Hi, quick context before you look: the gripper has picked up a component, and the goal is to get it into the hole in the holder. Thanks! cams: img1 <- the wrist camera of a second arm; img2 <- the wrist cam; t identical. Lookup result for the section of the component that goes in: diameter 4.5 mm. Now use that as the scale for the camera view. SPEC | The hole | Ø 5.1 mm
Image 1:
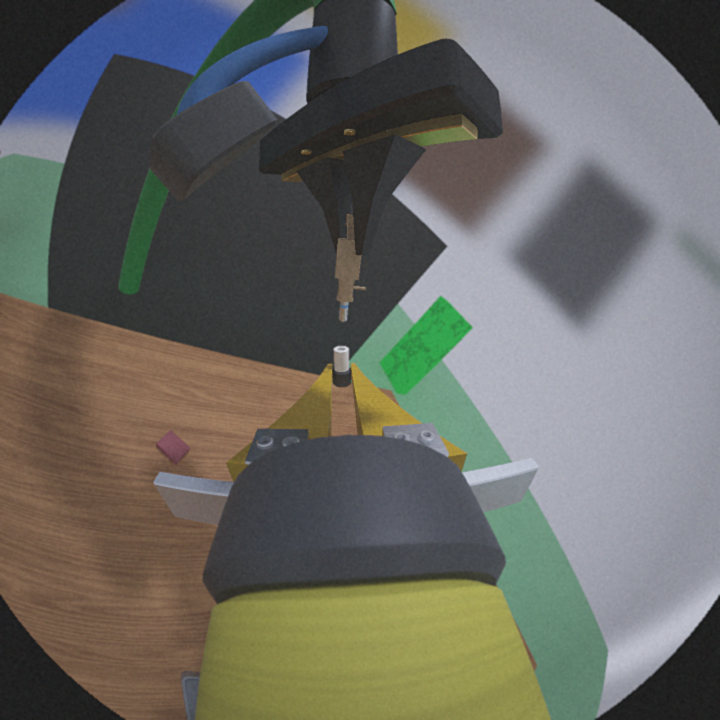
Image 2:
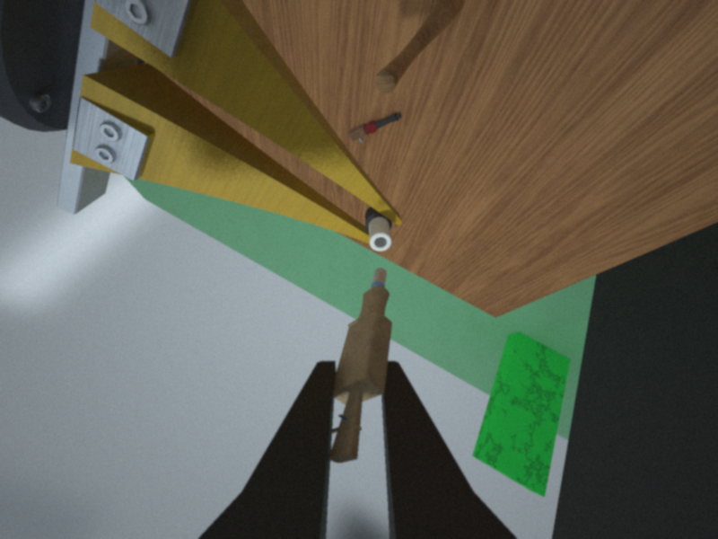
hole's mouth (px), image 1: (341, 348)
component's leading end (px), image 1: (342, 319)
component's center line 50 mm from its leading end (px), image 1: (351, 231)
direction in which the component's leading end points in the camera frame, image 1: [-0.11, 0.82, 0.56]
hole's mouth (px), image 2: (380, 242)
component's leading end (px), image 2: (380, 272)
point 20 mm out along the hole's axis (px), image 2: (384, 274)
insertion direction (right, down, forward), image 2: [0.00, -0.62, 0.78]
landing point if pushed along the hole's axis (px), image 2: (377, 244)
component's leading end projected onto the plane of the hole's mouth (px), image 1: (343, 348)
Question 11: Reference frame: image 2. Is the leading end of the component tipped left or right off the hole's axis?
right
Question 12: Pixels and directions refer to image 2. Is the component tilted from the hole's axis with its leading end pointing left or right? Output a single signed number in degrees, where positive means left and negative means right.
-10
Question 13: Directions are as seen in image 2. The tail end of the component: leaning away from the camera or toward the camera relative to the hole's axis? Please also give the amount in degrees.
toward, 3°
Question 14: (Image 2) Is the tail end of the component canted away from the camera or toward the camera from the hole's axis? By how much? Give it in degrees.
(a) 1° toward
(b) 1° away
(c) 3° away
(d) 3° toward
d
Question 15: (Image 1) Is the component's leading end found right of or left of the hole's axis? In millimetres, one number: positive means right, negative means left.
1.3
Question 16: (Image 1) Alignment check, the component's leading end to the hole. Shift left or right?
left
